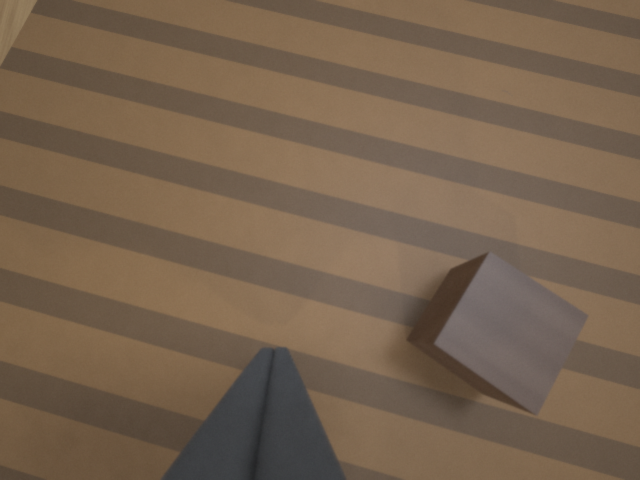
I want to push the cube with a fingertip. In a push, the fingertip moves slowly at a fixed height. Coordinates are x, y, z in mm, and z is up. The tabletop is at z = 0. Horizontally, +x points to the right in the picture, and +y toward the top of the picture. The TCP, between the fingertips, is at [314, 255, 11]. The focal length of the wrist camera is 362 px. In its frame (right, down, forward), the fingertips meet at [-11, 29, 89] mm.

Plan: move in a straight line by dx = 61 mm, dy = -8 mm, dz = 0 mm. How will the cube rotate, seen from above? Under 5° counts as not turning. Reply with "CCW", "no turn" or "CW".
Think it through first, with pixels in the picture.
The push goes from [275, 357] to [527, 392].
In the picture, it goes mostly right.
The center of mass is at [486, 329].
The push's line passes below the center of mass.
Pushing right, below the center of mass, turns it counterclockwise.
Answer: CCW
